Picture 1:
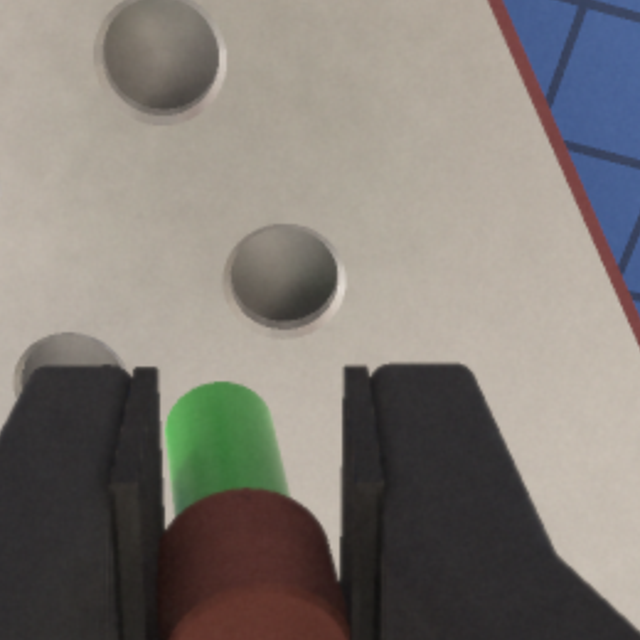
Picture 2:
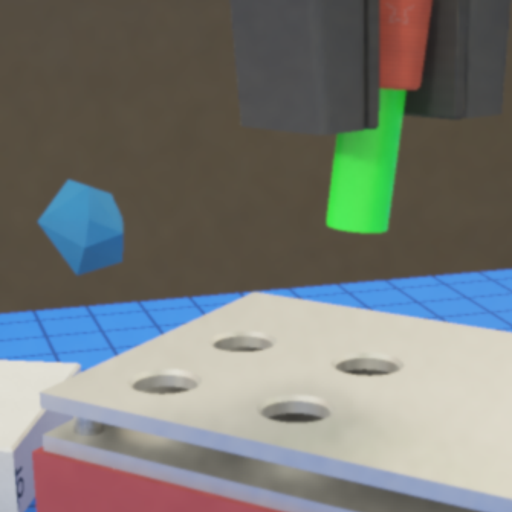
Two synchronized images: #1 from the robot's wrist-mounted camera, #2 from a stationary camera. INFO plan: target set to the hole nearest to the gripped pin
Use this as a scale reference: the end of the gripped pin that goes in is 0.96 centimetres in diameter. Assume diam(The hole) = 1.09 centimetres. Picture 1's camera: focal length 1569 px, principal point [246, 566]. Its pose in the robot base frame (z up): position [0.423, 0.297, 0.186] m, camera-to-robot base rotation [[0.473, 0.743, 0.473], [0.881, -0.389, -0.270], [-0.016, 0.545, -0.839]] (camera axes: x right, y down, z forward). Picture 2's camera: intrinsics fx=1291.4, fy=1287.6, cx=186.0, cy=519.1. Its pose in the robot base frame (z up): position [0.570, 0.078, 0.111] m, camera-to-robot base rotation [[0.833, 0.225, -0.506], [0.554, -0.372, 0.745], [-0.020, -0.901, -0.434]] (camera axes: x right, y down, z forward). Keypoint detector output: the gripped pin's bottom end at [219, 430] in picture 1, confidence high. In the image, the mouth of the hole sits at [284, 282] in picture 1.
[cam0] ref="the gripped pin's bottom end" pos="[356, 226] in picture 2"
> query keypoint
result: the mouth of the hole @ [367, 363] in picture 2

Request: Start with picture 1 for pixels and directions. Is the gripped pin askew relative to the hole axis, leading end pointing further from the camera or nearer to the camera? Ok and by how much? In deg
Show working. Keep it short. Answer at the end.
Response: If it were straight, the gripped pin would be seen about 28° from end-on
It's seen about 28° from end-on
Its rear end leans 28 - 28 = 0°
Answer: 0°
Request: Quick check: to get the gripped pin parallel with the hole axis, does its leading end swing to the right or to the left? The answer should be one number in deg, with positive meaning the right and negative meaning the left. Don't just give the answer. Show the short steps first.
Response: Leading end at [219, 430]
30 mm back along its center line: [253, 626]
If it were straight, that would be at [206, 628]
The difference has a component of 46.5 px to the right
At about 13.93 px/mm, that's 46.5 / 13.93 = 3.3 mm
Its rear end leans asin(3.3 / 30) = 6° that way, so its leading end points to the left
Answer: 6
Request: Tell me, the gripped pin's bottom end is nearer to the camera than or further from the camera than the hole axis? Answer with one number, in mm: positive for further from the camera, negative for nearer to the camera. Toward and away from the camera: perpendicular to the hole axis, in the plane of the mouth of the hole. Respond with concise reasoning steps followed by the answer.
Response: Picture 1: leading end at [219, 430], hole at [284, 282]
Picture 2: leading end at [356, 226], hole at [367, 363]
Let g be the gap along the axis, d the offset away from picture 1's camera, and s the offset to the right in picture 1
s ≈ -5.7 mm
In picture 1 it looks 12.7 mm out along the axis: 0.39 g + 0.92 d + 0.04 s = 12.7
In picture 2 it looks 21.6 mm out along the axis: 0.95 g - 0.26 d + 0.18 s = 21.6
Solving: g = 24.8 mm, d = 3.5 mm
Answer: 3.5
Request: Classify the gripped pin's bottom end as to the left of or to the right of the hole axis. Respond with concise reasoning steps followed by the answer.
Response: Leading end at [219, 430], hole at [284, 282]
Gap along the axis ≈ 24.9 mm
Pushed straight in, it lands at [226, 314]
Its miss has a component of 56.4 px to the left
Scale that way ≈ 9.95 px/mm
Offset = 56.4 / 9.95 = 5.7 mm
Answer: left
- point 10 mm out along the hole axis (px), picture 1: [284, 324]
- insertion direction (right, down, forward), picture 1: [0.02, -0.54, 0.84]
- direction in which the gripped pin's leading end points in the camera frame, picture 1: [-0.10, -0.54, 0.84]
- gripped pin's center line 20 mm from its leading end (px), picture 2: [373, 94]
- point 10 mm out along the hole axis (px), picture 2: [369, 307]
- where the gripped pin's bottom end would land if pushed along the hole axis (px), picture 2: [351, 375]
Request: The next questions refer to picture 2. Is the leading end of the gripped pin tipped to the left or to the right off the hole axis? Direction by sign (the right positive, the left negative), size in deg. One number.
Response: -5
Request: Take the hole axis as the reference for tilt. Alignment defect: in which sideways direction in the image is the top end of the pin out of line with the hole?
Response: Right
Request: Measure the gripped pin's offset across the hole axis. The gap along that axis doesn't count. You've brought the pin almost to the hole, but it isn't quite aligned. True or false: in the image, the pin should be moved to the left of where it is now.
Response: False
